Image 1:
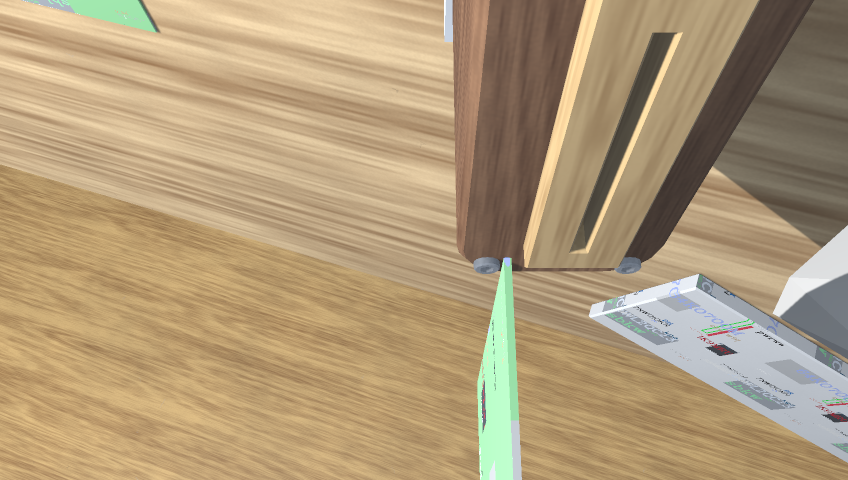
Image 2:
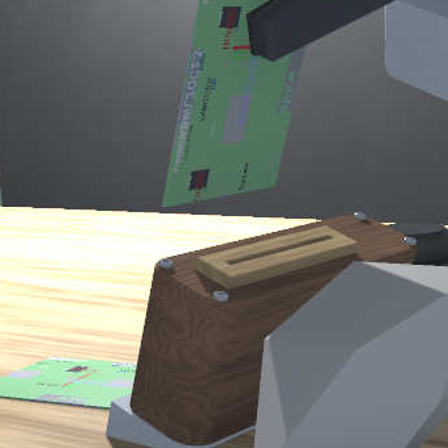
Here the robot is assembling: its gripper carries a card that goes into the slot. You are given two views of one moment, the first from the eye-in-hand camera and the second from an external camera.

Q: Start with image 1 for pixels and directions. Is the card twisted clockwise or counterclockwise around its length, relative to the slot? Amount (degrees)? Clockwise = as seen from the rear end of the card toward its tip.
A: 0°

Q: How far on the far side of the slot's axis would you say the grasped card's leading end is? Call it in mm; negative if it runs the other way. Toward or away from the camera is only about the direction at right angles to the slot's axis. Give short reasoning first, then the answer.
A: Image 1: tip at [490, 331], slot at [613, 167]
Image 2: tip at [221, 196], slot at [282, 248]
Let g be the gap along the axis, d the offset away from image 1's camera, and s the offset to the right in image 1
s ≈ -18.3 mm
In image 1 it looks 21.5 mm out along the axis: 0.88 g + 0.48 d + 0.04 s = 21.5
In image 2 it looks 12.6 mm out along the axis: 0.92 g - 0.34 d - 0.17 s = 12.6
Solving: g = 16.4 mm, d = 16.3 mm
=> 16.3

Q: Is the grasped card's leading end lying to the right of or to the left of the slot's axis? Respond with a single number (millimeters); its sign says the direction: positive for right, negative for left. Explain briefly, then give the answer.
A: Tip at [490, 331], slot at [613, 167]
Gap along the axis ≈ 16.3 mm
Pushed straight in, it lands at [487, 230]
Its miss has a component of 128.9 px left
Scale that way ≈ 7.06 px/mm
Offset = 128.9 / 7.06 = 18.3 mm
=> -18.3
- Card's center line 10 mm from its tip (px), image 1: [493, 399]
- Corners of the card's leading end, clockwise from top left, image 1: [502, 261], [510, 261], [482, 379], [477, 379]
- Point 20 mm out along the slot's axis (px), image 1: [628, 309]
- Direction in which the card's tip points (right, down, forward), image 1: [0.00, -0.91, 0.42]
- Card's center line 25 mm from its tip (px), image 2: [235, 125]
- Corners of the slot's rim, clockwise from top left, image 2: [225, 261], [328, 235], [333, 237], [230, 264]
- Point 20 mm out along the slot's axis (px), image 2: [294, 196]
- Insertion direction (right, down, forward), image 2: [-0.24, 0.88, 0.41]
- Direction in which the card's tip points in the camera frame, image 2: [-0.24, 0.88, 0.41]
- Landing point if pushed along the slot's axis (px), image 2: [212, 240]
